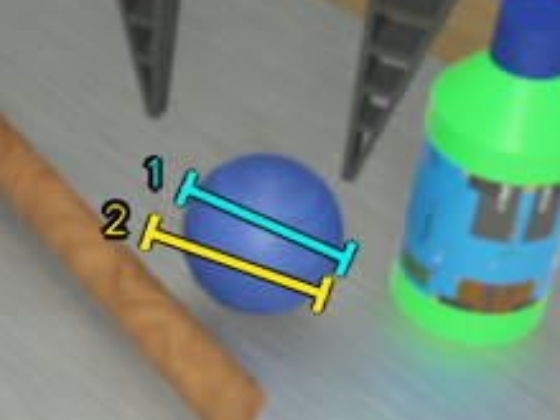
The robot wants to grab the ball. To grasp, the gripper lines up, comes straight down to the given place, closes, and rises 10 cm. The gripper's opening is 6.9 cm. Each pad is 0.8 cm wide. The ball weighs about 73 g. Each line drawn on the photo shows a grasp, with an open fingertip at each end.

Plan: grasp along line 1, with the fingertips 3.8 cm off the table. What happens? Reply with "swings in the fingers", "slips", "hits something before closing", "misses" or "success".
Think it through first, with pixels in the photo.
Open fingertips: (186, 188) and (345, 258)
Way in: clear.
The fingers overlap it by 2.4 cm from their tips.
Width at the pads: 5.9 cm
Once gripped, the pads press on it about 10° from head-on.
Weight: about 73 g
Center of mass: (261, 234), 0.1 cm horizontally from the middle of where it's gripped
The pads can hold that.
Answer: success
